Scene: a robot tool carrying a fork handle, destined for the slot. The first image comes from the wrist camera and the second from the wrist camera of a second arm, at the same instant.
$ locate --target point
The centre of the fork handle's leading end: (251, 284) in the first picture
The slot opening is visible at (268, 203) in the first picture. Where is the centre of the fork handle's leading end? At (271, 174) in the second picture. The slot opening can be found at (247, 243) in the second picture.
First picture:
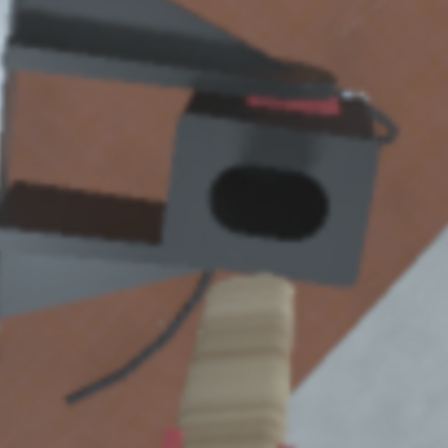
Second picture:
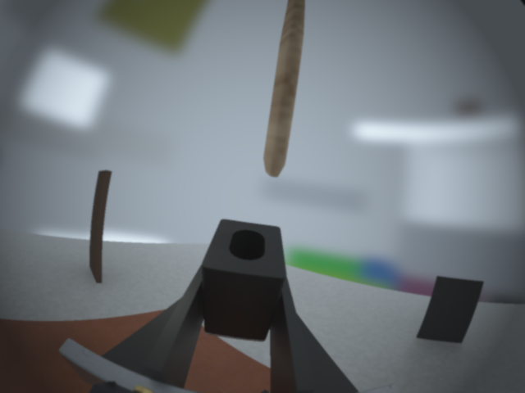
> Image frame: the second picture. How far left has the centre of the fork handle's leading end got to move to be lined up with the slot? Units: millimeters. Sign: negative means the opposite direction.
+4.2
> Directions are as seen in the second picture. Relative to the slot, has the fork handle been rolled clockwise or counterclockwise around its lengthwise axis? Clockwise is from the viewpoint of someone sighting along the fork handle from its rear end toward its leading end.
Counterclockwise
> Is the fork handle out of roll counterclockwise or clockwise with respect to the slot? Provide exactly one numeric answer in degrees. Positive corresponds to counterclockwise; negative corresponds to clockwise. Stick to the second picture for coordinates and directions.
+14
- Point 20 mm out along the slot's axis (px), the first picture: (263, 244)
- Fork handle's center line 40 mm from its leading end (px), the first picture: (232, 419)
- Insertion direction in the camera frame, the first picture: [0.03, -0.21, 0.98]
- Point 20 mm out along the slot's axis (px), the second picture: (255, 189)
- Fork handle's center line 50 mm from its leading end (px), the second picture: (293, 20)
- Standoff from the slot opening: 26.0 mm
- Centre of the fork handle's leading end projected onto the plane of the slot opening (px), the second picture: (259, 246)
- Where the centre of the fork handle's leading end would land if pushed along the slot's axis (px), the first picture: (260, 226)
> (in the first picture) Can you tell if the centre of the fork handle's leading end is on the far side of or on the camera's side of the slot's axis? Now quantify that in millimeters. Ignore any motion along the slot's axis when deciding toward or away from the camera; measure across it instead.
Far side, 4.2 mm
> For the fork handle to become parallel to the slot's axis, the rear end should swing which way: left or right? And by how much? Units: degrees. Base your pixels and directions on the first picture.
0°
